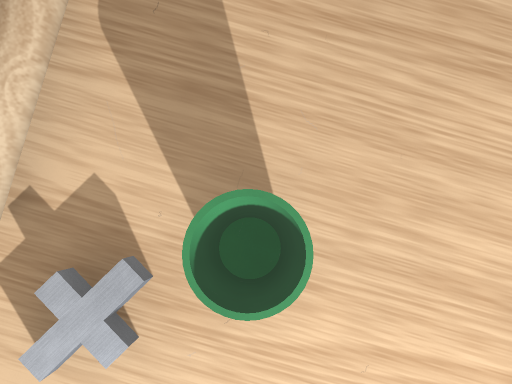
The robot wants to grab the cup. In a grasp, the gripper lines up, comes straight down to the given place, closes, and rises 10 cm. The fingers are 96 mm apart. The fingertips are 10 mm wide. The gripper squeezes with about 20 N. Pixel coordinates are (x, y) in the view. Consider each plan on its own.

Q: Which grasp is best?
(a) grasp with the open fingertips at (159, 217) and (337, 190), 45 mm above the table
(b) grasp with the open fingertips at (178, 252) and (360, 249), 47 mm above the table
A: (b)

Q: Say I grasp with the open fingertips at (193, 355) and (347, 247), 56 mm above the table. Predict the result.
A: A finger catches its edge, and pushes it aside.

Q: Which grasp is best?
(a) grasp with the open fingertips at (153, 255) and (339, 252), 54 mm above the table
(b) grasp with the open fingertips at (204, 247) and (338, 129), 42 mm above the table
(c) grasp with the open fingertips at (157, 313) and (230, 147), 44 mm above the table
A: (a)

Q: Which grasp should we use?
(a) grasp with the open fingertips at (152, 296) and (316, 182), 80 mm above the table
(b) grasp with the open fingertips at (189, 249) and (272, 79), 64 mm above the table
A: (a)

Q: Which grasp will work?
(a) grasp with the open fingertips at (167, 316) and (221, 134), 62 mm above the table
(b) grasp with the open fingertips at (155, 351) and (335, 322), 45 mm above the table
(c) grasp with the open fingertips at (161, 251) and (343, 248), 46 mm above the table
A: (c)
